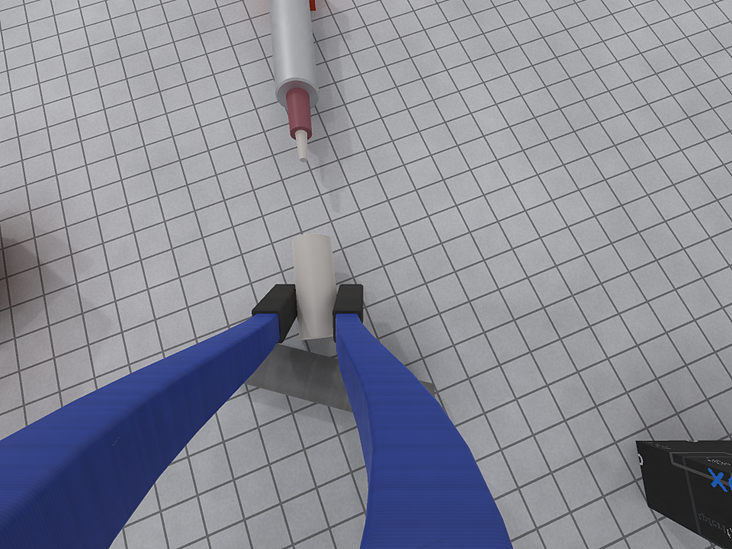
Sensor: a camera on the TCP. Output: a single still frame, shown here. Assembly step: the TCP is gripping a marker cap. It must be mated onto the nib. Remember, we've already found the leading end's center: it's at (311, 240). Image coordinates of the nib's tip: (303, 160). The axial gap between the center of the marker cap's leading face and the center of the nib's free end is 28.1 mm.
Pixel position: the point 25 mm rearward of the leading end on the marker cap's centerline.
(318, 320)
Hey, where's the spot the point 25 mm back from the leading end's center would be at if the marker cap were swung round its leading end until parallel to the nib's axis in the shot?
(319, 320)
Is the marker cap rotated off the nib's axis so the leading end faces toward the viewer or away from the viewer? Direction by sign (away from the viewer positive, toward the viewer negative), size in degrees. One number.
0.0
